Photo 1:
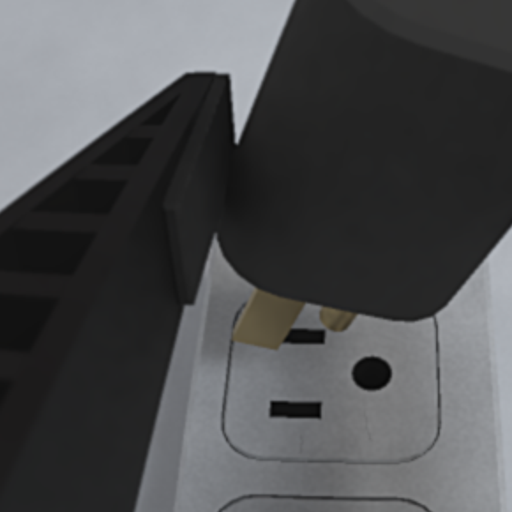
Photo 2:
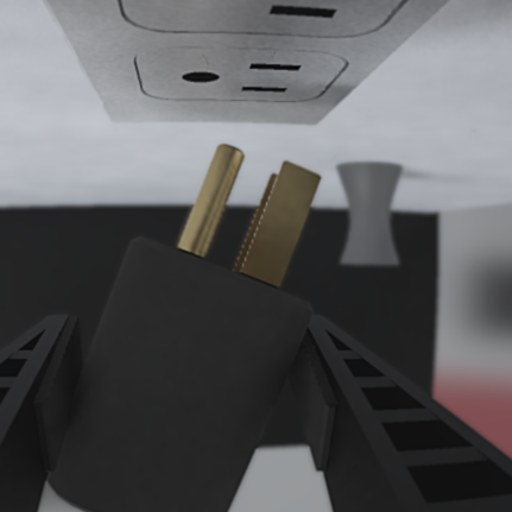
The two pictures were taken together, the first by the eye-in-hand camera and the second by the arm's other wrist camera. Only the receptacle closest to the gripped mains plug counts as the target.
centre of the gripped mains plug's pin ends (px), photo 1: [294, 310]
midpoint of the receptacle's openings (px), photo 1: [332, 372]
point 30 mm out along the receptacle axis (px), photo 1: [320, 256]
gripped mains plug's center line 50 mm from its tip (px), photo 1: [440, 62]
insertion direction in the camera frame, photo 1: [0.00, 0.74, 0.67]
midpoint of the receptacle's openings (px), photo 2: [237, 77]
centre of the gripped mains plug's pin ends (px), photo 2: [266, 161]
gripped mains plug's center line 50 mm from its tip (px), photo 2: [154, 444]
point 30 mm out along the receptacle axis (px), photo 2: [238, 264]
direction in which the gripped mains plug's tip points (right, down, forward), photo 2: [0.36, -0.93, -0.08]
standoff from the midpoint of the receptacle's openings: 13 mm
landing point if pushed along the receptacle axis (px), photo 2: [264, 83]
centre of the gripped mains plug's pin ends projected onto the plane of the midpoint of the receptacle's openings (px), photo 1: [301, 357]

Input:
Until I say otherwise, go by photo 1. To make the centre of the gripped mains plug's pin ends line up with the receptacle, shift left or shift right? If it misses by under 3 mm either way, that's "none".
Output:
right

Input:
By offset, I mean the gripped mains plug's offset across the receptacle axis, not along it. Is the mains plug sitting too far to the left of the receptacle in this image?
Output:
Yes

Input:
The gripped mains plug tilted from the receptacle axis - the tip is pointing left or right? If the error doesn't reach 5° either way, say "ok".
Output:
left

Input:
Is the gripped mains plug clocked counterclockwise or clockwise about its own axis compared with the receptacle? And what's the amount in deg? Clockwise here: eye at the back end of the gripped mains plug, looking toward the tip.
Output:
0°

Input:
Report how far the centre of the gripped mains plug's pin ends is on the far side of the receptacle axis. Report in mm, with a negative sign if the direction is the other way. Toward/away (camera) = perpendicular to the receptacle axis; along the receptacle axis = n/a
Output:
+3

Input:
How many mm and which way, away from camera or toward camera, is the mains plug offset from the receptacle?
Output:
3 mm away from the camera.

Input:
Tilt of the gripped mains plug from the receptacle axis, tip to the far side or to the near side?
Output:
far side

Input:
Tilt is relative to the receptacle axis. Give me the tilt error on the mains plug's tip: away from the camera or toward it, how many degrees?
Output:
Away from the camera, 5°

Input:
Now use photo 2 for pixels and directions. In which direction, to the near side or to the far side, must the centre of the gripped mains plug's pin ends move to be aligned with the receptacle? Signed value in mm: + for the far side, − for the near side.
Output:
-3

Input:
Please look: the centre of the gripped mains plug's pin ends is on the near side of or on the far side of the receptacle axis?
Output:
far side
